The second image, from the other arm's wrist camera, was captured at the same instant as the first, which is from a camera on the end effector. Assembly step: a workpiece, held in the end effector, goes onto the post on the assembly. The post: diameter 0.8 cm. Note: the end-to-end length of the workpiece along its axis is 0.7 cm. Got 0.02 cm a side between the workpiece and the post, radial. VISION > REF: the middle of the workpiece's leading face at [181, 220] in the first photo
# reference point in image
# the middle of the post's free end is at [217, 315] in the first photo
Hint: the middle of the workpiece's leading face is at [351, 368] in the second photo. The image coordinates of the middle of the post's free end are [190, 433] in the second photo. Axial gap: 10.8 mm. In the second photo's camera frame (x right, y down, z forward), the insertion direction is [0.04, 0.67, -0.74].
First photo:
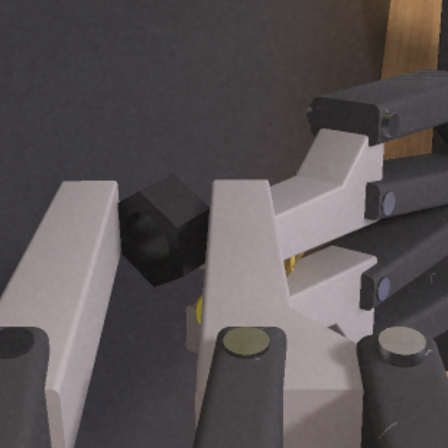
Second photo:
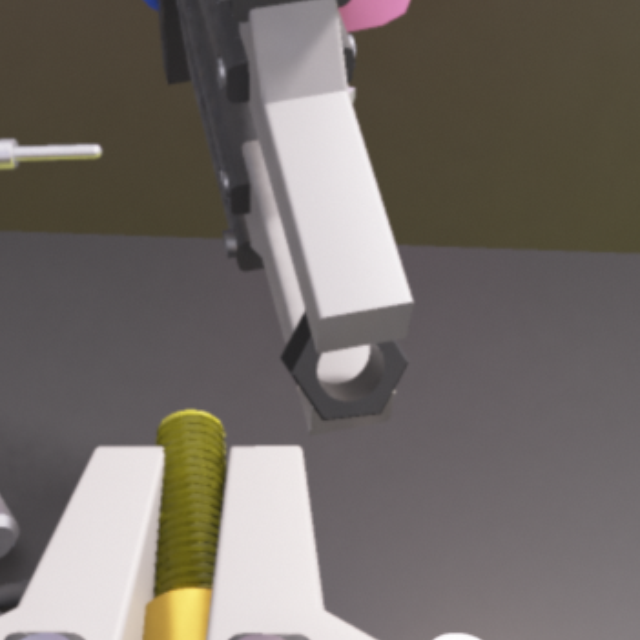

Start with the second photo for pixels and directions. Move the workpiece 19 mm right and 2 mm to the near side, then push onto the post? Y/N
No. That move goes the wrong way. Swing the workpiece's back end 9.5° right and 23.0° to the near side, pivoting on its leading end. Shift the workpiece 19 mm left and 2 mm to the near side. Then slide it straight on.
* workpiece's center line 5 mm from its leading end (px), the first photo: [156, 235]
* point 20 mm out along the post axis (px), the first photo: [169, 377]
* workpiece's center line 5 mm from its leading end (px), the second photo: [340, 356]
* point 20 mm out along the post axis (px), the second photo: [188, 319]
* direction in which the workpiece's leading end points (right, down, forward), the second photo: [0.17, 0.30, -0.94]
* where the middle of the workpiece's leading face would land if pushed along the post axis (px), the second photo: [361, 432]
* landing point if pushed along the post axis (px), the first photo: [207, 196]
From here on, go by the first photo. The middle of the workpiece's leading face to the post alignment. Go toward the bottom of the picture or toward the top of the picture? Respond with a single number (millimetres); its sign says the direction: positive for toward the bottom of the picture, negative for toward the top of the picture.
+20
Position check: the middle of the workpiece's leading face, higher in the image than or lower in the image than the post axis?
higher
